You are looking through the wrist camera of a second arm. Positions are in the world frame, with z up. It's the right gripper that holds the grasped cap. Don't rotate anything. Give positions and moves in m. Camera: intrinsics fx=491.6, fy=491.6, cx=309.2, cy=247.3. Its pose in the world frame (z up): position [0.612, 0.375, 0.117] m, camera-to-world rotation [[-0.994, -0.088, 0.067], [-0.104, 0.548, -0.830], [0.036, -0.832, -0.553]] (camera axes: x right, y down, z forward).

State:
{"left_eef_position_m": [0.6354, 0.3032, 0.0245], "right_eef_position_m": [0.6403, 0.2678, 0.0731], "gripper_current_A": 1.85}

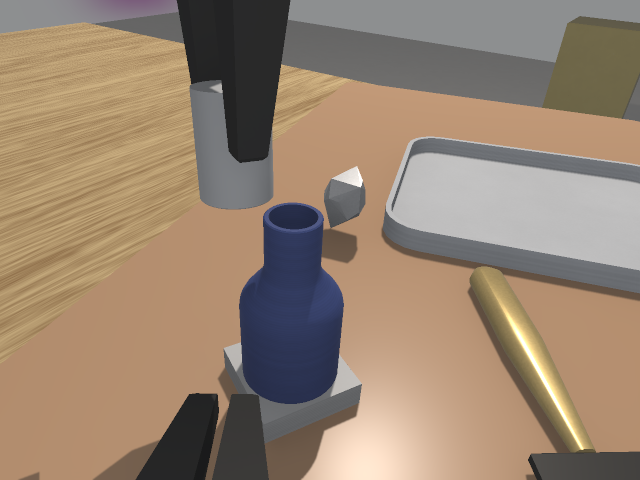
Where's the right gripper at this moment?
[0.6403, 0.2678, 0.0731]
